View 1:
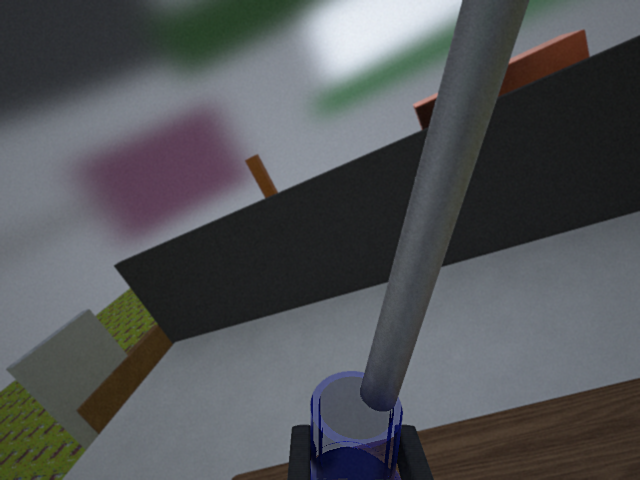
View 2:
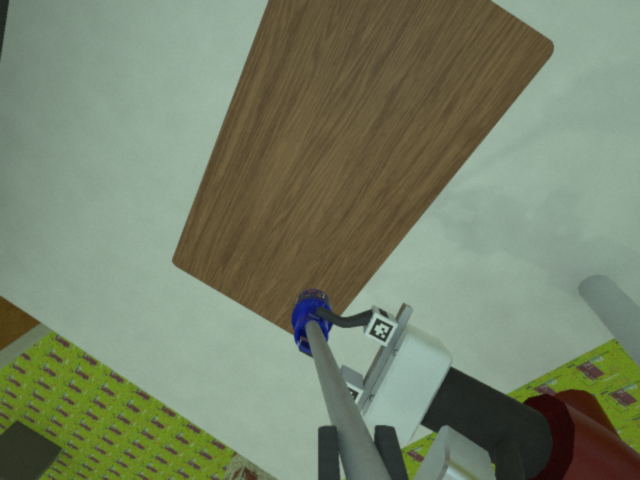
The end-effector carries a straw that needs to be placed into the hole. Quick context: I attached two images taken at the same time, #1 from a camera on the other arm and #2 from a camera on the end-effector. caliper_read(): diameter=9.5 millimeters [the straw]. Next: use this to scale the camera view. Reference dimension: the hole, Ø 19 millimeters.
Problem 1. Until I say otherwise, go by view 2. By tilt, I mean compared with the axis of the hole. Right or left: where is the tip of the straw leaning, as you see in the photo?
left
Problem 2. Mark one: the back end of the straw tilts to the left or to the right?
right
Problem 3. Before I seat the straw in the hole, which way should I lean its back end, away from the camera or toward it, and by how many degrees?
Away from the camera, by 6 degrees.
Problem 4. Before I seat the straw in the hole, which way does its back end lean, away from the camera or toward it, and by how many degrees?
Toward the camera, by 6 degrees.
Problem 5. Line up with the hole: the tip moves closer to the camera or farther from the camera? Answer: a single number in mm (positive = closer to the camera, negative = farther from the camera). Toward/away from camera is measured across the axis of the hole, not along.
-6.3
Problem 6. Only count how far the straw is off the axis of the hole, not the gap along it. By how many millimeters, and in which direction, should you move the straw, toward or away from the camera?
6.3 mm away from the camera
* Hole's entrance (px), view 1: (355, 404)
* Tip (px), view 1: (378, 395)
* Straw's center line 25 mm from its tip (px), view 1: (401, 317)
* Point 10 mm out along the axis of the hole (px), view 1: (357, 373)
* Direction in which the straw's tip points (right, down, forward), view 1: [-0.14, 0.90, 0.41]
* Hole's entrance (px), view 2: (311, 336)
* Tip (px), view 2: (312, 327)
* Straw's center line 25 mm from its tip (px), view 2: (315, 337)
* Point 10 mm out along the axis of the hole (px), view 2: (311, 341)
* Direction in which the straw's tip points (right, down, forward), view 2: [-0.10, 0.04, 0.99]
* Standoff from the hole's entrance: 0.8 mm
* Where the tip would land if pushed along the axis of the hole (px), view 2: (312, 327)
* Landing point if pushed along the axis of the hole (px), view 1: (377, 397)
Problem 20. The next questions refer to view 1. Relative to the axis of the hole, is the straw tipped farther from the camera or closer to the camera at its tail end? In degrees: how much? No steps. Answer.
1° closer
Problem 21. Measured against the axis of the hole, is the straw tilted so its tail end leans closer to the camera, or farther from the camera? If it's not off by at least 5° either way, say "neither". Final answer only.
neither
